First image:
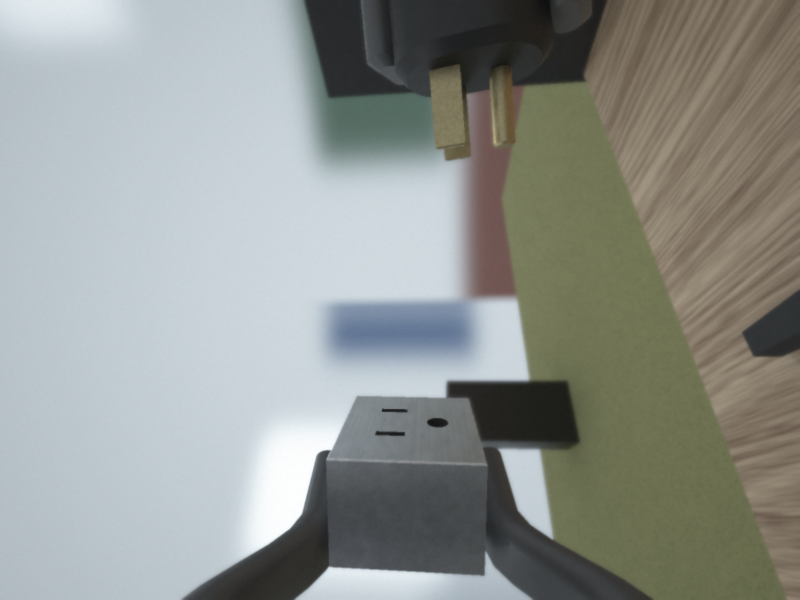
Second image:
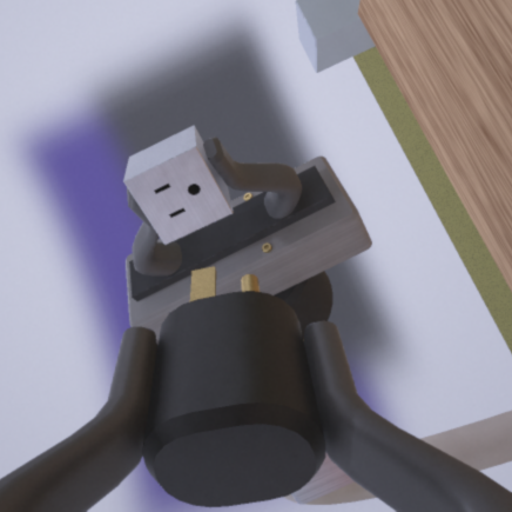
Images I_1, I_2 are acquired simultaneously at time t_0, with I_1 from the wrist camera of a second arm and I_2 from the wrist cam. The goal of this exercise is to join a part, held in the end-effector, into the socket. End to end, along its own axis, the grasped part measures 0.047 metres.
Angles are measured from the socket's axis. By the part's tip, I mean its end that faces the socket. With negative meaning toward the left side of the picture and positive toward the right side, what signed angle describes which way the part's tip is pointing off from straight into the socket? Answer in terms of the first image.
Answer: +5°

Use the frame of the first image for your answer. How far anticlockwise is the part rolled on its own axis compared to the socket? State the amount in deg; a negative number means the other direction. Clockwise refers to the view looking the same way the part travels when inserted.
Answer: -11

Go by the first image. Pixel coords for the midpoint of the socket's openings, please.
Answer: [413, 421]

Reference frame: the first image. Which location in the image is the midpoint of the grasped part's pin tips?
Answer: [477, 150]

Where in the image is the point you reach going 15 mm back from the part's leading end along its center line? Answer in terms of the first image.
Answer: [472, 79]

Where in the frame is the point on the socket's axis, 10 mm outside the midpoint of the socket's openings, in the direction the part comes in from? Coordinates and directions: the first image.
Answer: [413, 382]

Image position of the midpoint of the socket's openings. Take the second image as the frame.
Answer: [181, 195]

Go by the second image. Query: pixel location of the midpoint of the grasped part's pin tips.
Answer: [228, 283]

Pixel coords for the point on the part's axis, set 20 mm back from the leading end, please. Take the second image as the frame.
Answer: [230, 343]

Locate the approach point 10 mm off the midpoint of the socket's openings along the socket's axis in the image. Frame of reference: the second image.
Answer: [181, 208]

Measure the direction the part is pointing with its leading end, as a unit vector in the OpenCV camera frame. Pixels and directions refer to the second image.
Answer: [0.00, -0.43, 0.90]

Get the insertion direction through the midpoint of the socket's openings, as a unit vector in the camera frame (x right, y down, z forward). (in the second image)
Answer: [-0.08, -0.39, 0.92]

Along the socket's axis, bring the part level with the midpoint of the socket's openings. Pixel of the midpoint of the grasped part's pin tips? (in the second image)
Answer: [212, 179]

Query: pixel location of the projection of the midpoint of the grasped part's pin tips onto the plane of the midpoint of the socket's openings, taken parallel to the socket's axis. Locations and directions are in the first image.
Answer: [472, 422]

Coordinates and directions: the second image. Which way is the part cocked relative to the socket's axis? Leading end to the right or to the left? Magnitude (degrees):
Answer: Right, 5°

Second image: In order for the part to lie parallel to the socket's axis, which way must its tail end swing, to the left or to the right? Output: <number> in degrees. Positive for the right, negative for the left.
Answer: 5
